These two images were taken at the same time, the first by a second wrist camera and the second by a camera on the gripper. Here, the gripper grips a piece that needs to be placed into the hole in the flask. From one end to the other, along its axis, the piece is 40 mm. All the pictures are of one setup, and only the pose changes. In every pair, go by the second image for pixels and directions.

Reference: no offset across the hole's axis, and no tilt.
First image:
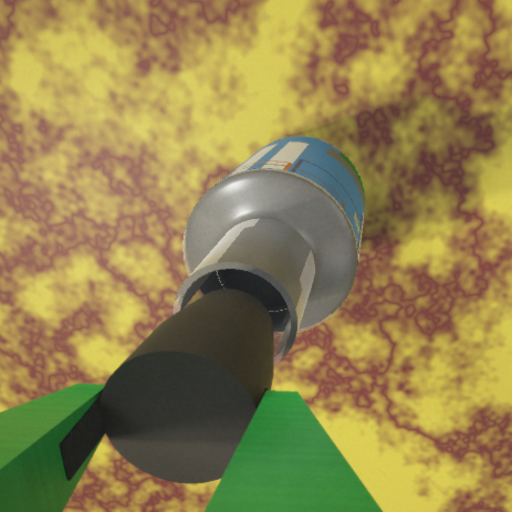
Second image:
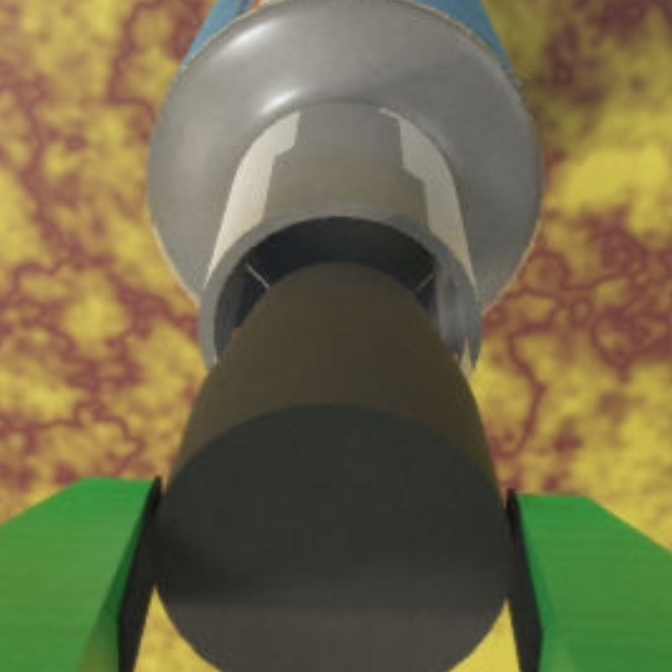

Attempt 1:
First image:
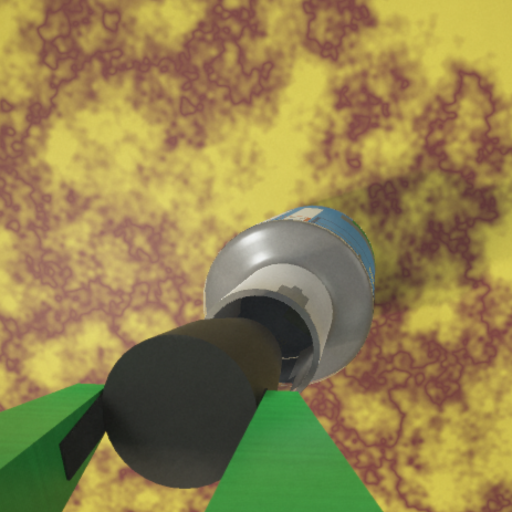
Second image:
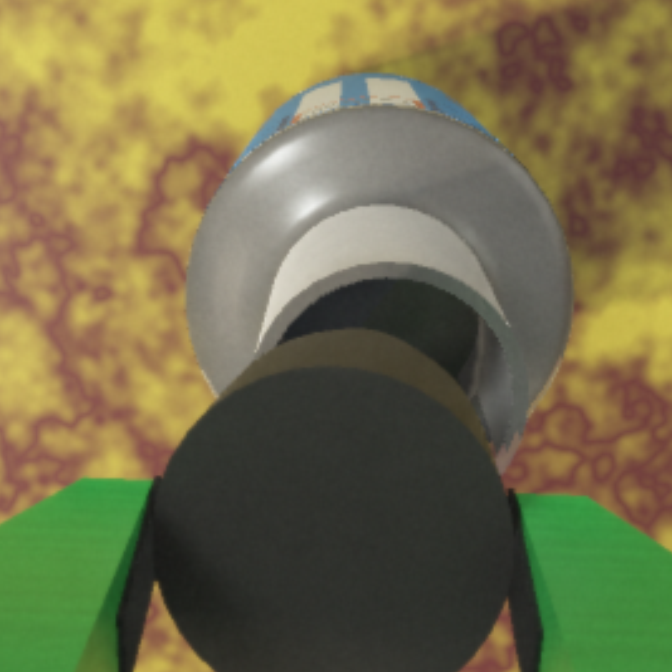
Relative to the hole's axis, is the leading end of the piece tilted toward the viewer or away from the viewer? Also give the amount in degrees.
4 degrees away

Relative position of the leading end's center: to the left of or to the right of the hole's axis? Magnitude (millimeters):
4 mm left

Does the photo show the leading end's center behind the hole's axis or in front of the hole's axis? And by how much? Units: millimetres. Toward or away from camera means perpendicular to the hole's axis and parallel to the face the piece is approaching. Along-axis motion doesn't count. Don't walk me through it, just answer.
1 mm behind

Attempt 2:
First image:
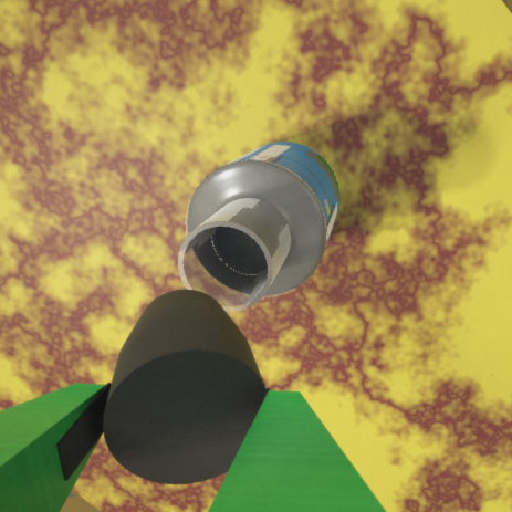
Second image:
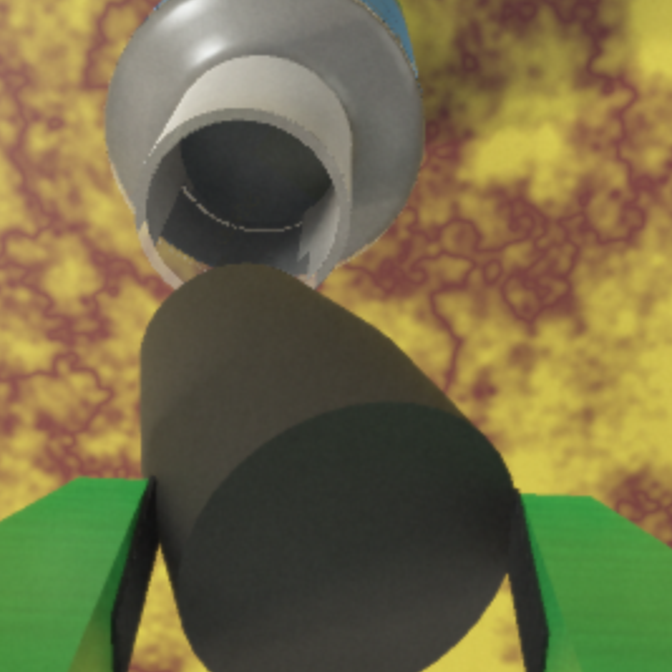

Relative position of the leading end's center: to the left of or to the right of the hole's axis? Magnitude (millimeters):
4 mm right

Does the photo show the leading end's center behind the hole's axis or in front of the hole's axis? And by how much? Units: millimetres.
2 mm in front
